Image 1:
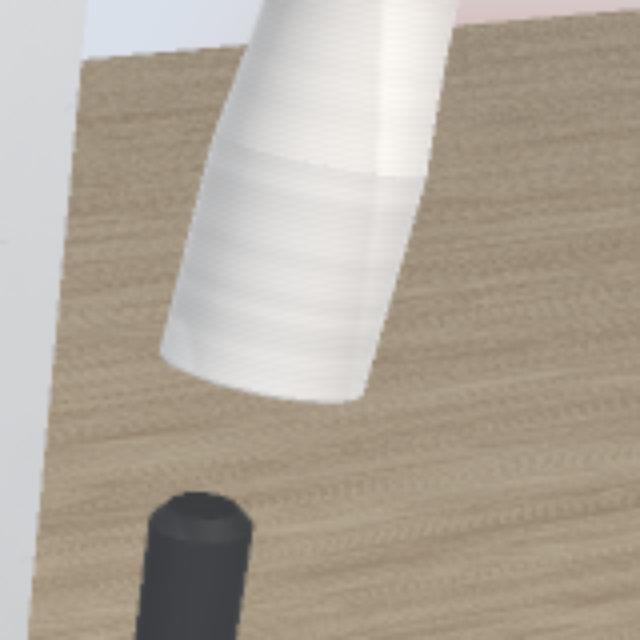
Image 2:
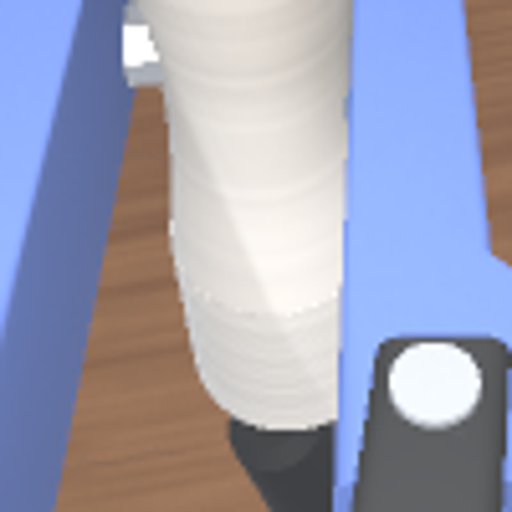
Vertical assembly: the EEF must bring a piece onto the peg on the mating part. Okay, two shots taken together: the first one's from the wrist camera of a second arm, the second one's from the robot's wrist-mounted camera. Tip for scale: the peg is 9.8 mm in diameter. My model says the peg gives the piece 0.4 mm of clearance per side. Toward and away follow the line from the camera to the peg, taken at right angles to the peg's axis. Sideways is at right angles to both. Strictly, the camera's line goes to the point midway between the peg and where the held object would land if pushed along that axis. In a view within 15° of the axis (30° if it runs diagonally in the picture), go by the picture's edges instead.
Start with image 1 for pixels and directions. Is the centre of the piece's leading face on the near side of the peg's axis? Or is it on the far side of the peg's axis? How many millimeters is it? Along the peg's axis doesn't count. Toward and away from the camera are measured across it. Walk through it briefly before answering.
Image 1: bottom at [260, 373], peg at [203, 505]
Image 2: bottom at [293, 335], peg at [271, 414]
Let g be the gap along the axis, d the offset away from image 1's camera, and s the offset to the right in image 1
s ≈ 3.4 mm
In image 1 it looks 12.1 mm out along the axis: 0.93 g + 0.38 d = 12.1
In image 2 it looks 5.3 mm across the axis (right is positive): 0.87 d + 0.49 s = 5.3
Solving: g = 11.3 mm, d = 4.2 mm
Answer: far side, 4.2 mm
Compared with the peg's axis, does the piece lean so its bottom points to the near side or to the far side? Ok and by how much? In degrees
near side, 8 deg
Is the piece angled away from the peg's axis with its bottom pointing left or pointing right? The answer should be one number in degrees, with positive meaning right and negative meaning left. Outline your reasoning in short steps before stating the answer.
Bottom at [260, 373]
30 mm back along its center line: [355, 23]
If it were straight, that would be at [311, 24]
The difference has a component of 43.3 px right
At about 12.02 px/mm, that's 43.3 / 12.02 = 3.6 mm
Its back end leans asin(3.6 / 30) = 7° that way, so its bottom points left
Answer: -7
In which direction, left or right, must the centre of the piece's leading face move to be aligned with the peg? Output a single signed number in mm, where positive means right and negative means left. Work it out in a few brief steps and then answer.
Bottom at [260, 373], peg at [203, 505]
Gap along the axis ≈ 11.4 mm
Pushed straight on, it lands at [242, 492]
Its miss has a component of 36.8 px right
Scale that way ≈ 10.77 px/mm
Offset = 36.8 / 10.77 = 3.4 mm
Answer: -3.4
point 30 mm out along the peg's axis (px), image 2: [184, 262]
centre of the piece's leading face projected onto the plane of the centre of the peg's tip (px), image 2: [321, 390]
